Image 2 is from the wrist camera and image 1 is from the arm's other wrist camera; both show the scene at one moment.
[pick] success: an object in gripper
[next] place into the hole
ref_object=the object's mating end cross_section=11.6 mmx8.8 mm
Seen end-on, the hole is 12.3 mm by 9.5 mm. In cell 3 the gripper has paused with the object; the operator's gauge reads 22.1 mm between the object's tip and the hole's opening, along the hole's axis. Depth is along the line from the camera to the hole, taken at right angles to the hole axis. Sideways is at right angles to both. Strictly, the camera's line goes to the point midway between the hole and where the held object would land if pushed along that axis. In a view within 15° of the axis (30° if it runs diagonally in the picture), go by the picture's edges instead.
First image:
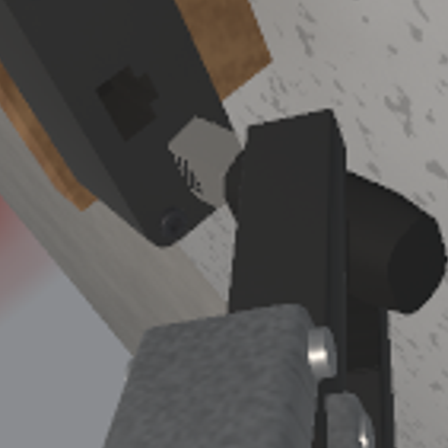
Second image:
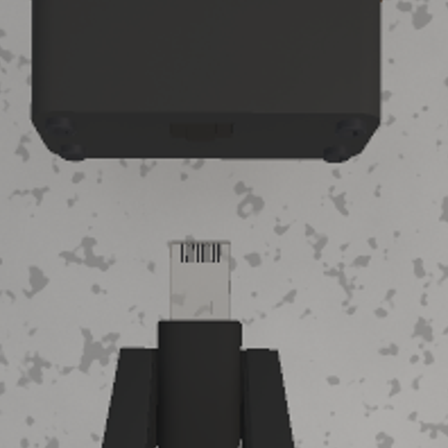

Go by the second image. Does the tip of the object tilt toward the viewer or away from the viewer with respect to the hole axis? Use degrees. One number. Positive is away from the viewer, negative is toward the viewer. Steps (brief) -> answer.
If it were straight, the object would be seen about 77° from end-on
It's seen about 84° from end-on
Its rear end leans 84 - 77 = 7° away from the viewer, so its tip points toward the viewer
Answer: -7

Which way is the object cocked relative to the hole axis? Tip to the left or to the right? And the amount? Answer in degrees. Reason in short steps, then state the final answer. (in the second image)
Tip at [200, 242]
30 mm back along its center line: [198, 395]
If it were straight, that would be at [199, 396]
The difference has a component of 0.5 px to the left
At about 5.08 px/mm, that's 0.5 / 5.08 = 0.1 mm
Its rear end leans asin(0.1 / 30) = 0° that way
Answer: 0°

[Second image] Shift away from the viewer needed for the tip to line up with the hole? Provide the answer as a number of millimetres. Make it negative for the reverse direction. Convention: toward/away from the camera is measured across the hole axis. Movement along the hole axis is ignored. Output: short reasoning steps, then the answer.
The second image: tip at [200, 242], hole at [201, 130]
The first image: tip at [194, 156], hole at [126, 104]
Let g be the gap along the axis, d the offset away from the second image's camera, and s the offset to the right in the second image
s ≈ 0.1 mm
In the second image it looks 20.4 mm out along the axis: 0.94 g + 0.35 d = 20.4
In the first image it looks 0.7 mm across the axis (down is positive): -0.93 d - 0.38 s = 0.7
Solving: g = 22.0 mm, d = -0.8 mm
Answer: 0.8

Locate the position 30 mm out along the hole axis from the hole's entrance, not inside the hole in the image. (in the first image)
[226, 173]

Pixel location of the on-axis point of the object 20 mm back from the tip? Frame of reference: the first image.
[281, 199]

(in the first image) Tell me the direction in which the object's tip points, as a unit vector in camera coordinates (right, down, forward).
[-0.71, -0.36, 0.60]

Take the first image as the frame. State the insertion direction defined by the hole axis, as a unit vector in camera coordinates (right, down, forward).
[-0.63, -0.44, 0.64]

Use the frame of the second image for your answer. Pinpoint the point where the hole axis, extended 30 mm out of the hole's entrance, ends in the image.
[199, 283]

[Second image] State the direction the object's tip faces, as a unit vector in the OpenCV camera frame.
[0.01, -0.99, -0.11]

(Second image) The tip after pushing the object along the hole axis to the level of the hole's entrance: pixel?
[201, 129]

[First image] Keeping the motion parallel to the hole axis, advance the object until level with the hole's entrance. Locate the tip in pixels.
[123, 106]

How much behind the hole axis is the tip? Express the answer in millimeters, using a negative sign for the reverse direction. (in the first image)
-0.4
